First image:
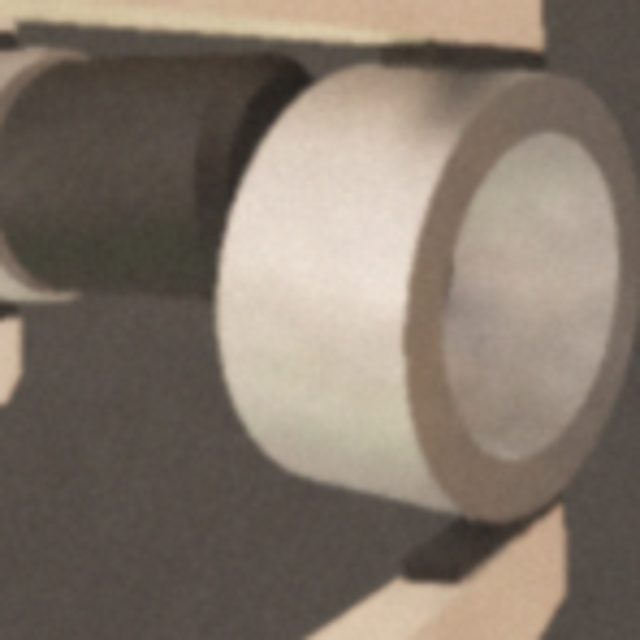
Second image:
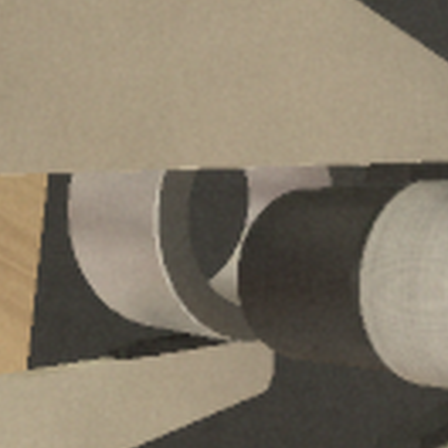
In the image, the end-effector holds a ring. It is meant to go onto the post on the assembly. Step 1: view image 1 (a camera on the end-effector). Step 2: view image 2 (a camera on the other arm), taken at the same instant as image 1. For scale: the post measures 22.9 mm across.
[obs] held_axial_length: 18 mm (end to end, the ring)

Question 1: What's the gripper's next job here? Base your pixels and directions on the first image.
Tilt the ring's tail end 5° up in the image and 7° farther from the camera, pivoting on its leading end. Move the ring 8.2 mm up in the image. Then push it straight on.
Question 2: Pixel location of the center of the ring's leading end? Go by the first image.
(367, 269)
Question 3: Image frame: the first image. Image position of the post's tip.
(292, 177)
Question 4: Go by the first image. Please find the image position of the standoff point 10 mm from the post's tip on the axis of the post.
(388, 177)
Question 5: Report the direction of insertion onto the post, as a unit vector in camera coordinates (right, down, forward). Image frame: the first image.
[-0.93, 0.01, 0.37]
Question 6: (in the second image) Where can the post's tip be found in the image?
(300, 272)
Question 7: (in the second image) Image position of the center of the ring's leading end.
(265, 211)
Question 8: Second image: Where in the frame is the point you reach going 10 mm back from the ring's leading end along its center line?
(217, 206)
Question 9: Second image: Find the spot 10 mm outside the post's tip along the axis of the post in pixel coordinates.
(256, 269)
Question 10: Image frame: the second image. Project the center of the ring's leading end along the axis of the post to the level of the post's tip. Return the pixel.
(299, 211)
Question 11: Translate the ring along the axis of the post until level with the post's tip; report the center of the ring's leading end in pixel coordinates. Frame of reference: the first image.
(295, 266)
